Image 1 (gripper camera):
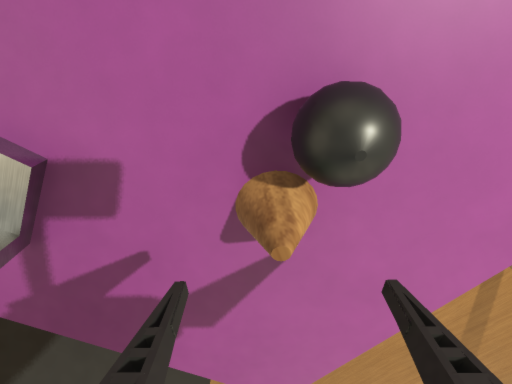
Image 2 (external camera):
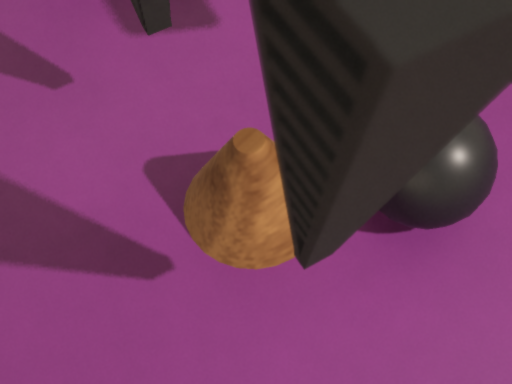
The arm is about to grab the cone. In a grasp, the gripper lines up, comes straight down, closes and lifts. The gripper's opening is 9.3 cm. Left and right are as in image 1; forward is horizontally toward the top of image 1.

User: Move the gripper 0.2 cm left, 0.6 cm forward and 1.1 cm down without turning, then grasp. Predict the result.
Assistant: The fingers miss it, and close on air.
